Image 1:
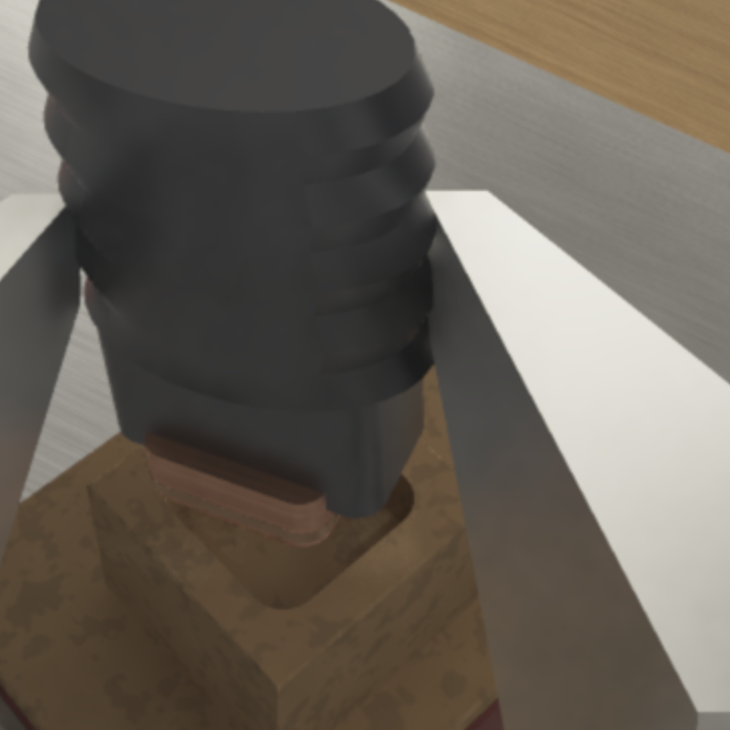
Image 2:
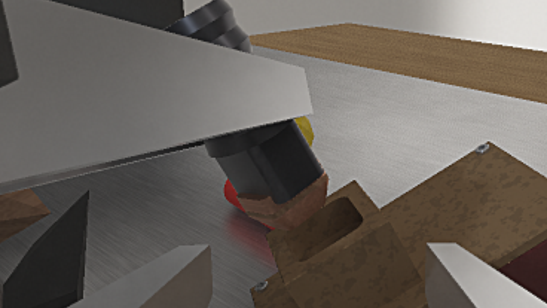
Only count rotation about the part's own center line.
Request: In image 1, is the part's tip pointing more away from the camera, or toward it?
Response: away
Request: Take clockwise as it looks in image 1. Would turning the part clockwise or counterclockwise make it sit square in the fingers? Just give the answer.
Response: counterclockwise
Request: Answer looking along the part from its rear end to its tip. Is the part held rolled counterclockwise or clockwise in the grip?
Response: clockwise
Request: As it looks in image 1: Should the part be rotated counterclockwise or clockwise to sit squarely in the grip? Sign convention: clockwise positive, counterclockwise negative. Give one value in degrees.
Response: -26.1
